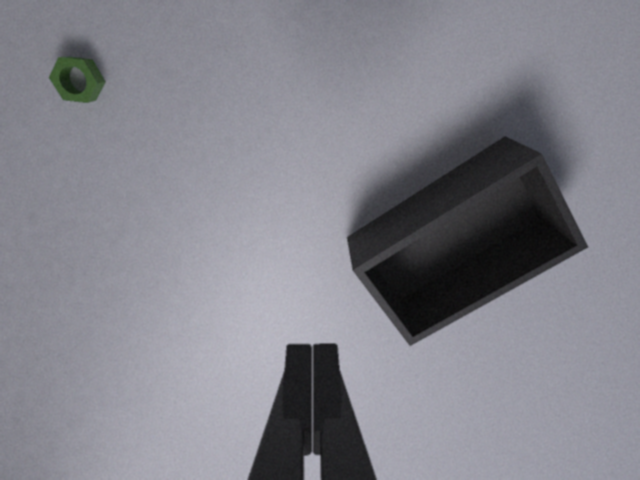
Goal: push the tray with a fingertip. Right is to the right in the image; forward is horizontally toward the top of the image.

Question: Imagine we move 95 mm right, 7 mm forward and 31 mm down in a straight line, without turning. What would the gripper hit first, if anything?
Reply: Nothing
